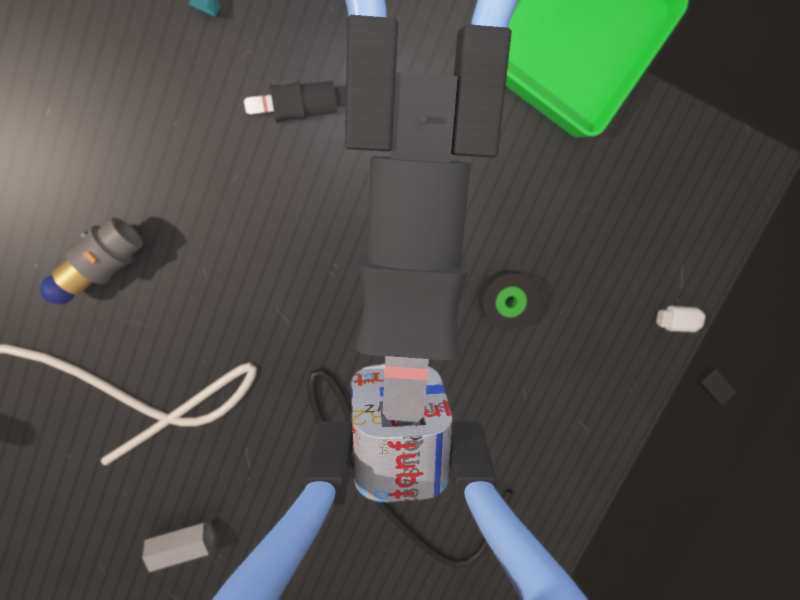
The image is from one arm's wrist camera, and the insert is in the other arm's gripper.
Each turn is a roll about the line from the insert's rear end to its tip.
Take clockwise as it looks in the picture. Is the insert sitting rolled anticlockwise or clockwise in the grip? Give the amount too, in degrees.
clockwise, 8 degrees
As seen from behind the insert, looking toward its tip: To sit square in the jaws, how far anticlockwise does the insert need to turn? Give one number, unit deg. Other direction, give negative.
8
